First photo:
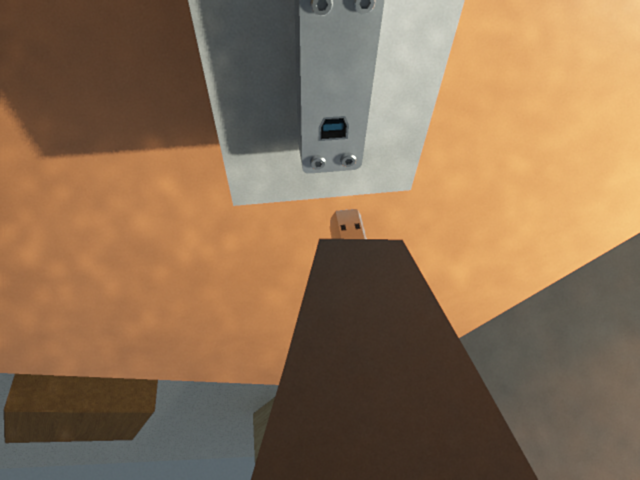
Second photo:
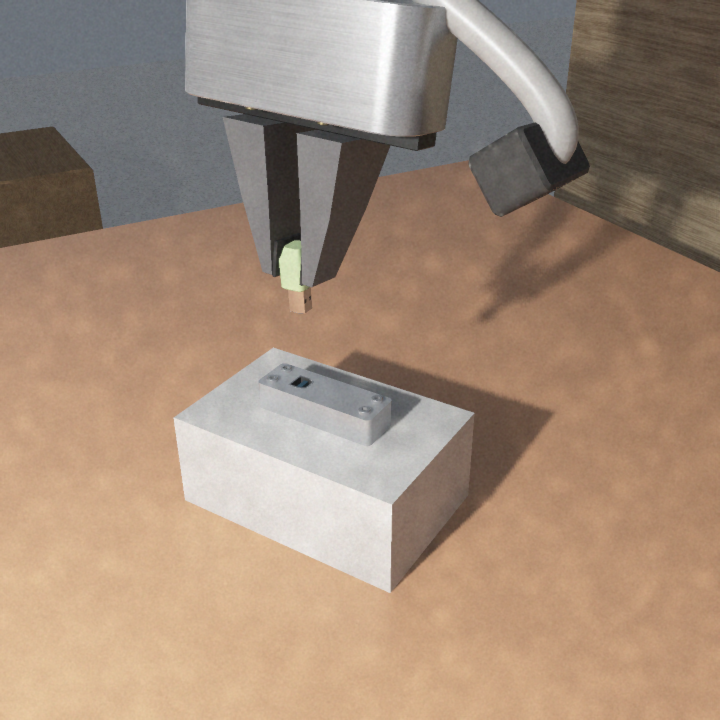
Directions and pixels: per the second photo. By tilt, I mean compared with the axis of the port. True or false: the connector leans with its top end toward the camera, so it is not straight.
False

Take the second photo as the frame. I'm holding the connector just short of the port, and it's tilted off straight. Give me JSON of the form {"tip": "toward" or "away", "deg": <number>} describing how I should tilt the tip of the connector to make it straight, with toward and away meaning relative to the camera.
{"tip": "away", "deg": 2}

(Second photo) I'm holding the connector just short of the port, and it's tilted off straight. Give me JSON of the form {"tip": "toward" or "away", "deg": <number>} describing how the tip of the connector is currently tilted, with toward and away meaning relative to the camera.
{"tip": "toward", "deg": 2}

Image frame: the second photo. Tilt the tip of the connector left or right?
Left

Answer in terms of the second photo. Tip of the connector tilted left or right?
Right

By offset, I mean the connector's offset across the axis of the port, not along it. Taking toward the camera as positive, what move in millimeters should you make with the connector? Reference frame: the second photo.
2.6 mm

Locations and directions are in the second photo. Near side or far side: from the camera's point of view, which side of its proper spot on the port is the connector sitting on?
Far side

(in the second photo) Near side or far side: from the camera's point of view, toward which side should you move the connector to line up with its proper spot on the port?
Near side

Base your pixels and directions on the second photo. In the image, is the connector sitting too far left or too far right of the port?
Right
